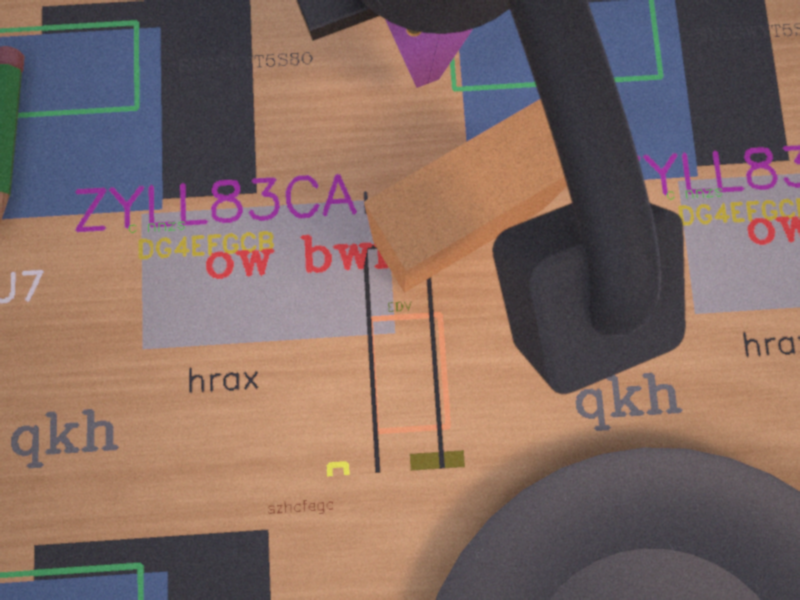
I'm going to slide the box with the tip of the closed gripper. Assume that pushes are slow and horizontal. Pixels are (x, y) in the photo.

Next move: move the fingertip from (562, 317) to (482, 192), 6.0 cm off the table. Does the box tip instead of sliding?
Yes
